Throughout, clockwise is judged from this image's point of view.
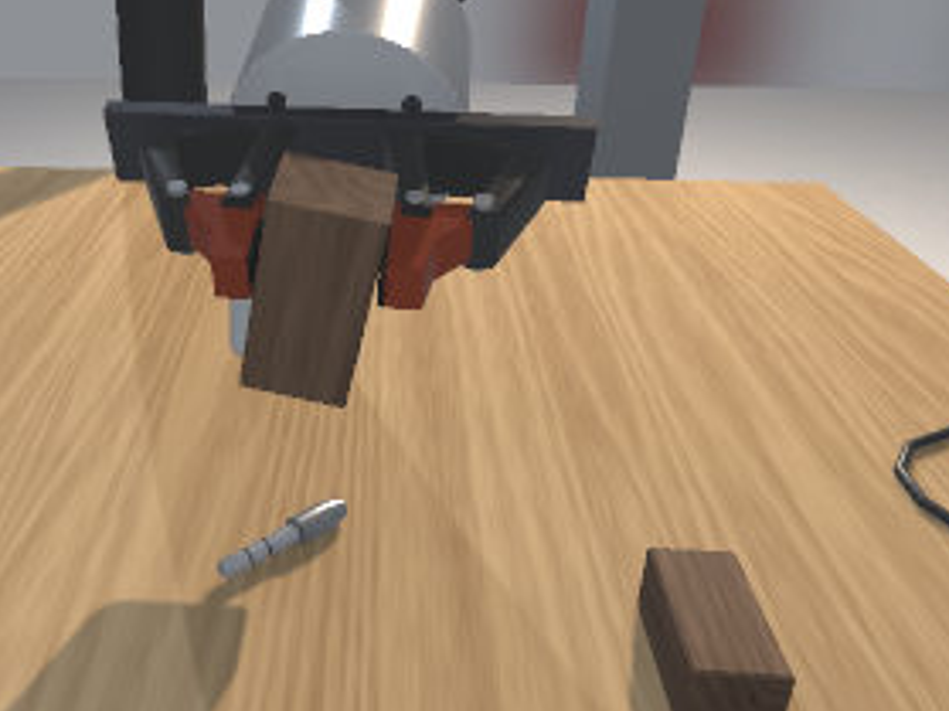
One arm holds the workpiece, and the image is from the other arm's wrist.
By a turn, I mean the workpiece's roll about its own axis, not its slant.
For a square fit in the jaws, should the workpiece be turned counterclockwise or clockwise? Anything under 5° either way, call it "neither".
Counterclockwise
